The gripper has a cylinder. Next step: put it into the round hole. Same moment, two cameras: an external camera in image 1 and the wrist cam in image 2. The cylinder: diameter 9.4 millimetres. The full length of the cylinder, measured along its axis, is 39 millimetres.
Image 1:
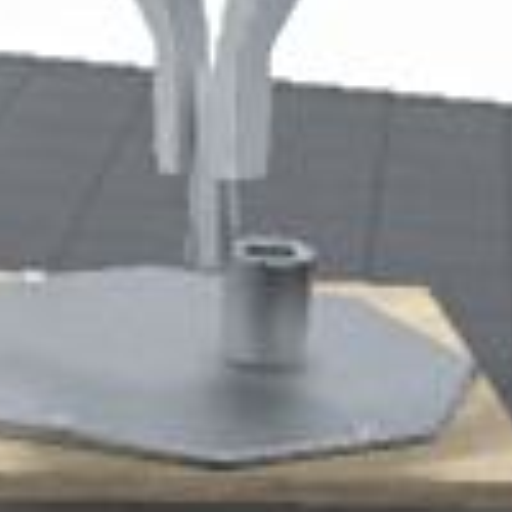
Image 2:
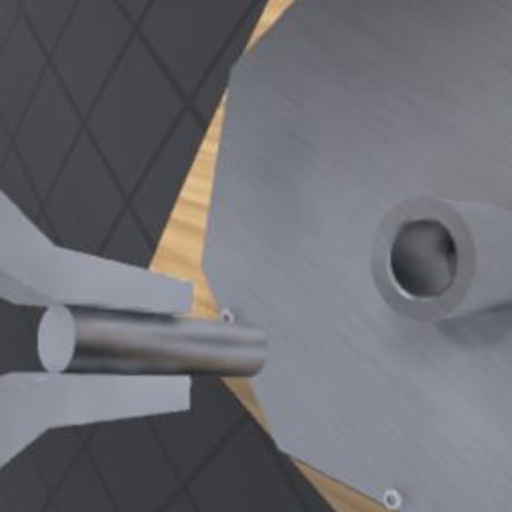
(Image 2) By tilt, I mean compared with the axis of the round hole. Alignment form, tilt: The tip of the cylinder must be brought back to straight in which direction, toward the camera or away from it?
The tip must be brought back 4° toward the camera.
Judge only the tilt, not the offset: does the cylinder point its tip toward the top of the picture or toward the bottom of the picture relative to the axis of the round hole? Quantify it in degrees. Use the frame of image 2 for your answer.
Down, 8°
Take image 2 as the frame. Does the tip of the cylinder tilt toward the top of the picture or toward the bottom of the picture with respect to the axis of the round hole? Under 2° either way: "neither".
Down
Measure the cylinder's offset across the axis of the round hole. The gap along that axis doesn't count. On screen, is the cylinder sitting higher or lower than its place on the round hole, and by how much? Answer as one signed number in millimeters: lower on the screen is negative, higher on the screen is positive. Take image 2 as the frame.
-12.3 mm
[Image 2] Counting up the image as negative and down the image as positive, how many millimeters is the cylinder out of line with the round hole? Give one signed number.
+12.3 mm
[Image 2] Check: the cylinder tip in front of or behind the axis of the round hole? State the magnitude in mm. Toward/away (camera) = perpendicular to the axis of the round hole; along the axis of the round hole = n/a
Behind, 33.1 mm
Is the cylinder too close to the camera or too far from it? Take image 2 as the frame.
Too far
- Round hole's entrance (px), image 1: [270, 250]
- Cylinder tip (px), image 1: [212, 265]
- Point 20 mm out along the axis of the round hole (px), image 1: [277, 157]
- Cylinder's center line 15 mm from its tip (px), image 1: [212, 189]
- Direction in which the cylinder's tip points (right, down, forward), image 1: [-0.03, 0.98, 0.19]
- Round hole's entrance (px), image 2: [420, 258]
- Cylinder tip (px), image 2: [247, 350]
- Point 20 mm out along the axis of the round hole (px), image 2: [336, 258]
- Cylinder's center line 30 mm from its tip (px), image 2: [108, 341]
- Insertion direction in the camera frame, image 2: [0.64, -0.13, 0.76]
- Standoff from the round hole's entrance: 5.4 mm
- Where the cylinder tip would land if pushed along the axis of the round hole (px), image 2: [268, 347]
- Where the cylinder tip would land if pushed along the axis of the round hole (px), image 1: [210, 291]
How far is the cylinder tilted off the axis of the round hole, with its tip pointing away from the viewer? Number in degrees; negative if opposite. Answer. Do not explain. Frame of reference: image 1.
-9
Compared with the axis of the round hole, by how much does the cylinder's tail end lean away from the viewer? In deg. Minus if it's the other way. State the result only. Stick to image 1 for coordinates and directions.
9
